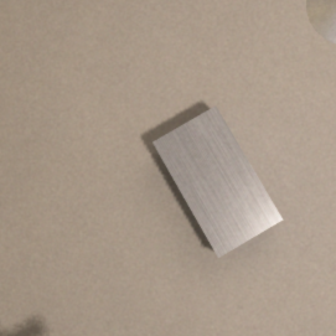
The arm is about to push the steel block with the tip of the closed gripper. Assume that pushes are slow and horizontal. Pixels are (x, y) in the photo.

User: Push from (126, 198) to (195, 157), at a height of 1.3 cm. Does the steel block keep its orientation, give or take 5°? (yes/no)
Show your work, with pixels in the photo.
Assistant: In the photo, it goes mostly right.
The center of mass is at (218, 181).
The push's line passes above the center of mass.
Pushing right, above the center of mass, turns it clockwise.
Answer: no
